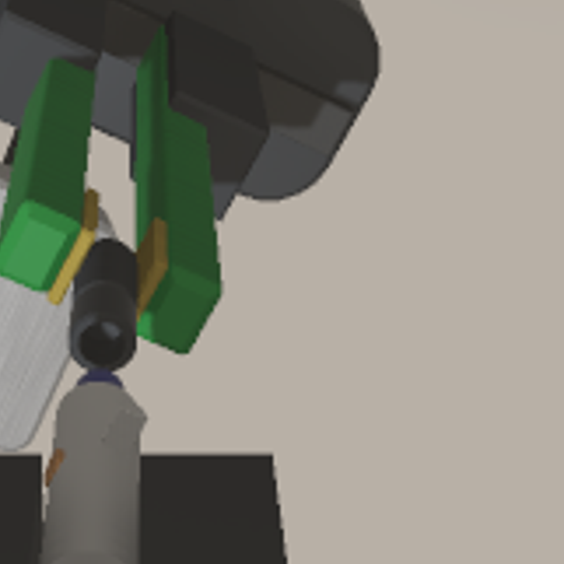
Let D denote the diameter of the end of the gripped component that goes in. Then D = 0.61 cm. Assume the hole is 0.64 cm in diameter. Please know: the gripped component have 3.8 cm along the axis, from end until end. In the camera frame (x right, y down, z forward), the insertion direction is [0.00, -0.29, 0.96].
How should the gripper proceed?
It's lined up and straight, so slide it straight in.

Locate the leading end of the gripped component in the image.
[99, 389]

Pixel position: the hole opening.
[102, 344]

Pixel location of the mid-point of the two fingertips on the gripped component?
[92, 535]

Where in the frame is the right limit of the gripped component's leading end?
[124, 390]

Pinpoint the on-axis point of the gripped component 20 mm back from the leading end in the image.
[94, 485]

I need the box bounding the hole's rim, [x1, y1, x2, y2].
[78, 323, 126, 365]

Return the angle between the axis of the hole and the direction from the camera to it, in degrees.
29.8

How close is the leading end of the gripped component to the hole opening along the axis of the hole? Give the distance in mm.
11.1 mm

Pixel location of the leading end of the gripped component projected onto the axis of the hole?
[99, 389]

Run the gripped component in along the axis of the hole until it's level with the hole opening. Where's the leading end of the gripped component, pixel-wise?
[102, 344]

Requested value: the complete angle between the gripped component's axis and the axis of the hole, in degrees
0.0
